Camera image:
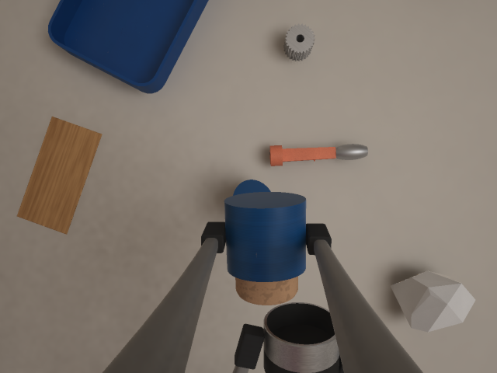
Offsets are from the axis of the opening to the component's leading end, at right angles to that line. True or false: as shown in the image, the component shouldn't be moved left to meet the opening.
True

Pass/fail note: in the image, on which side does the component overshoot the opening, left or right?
Left

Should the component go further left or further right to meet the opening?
right

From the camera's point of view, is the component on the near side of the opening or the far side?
The far side.
